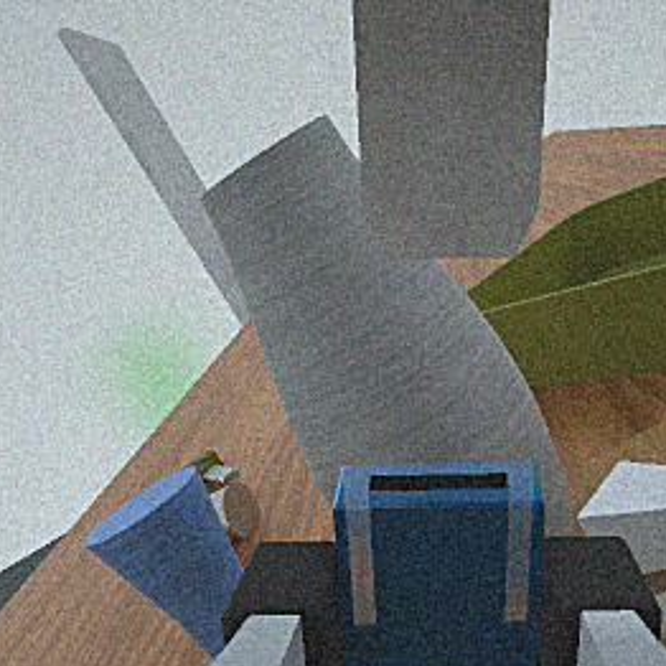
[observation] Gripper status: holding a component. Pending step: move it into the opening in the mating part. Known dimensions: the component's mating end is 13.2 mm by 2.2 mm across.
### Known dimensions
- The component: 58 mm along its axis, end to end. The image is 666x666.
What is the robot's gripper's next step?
Turn the component 2.1° counterclockwise, as seen from its tail end. Shift the component 1.2 mm left and 13.5 mm farther from the camera. Then slide it straight in.

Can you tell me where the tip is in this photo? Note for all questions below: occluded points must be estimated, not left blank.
(450, 256)

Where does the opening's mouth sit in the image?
(438, 481)

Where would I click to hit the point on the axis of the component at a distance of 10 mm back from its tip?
(450, 106)

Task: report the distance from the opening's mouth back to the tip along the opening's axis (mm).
25.1

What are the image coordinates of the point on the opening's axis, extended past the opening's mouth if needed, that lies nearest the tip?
(435, 228)

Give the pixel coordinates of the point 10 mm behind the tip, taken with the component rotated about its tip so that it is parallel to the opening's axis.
(449, 106)

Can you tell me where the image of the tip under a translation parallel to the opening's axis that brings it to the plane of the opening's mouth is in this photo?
(451, 540)
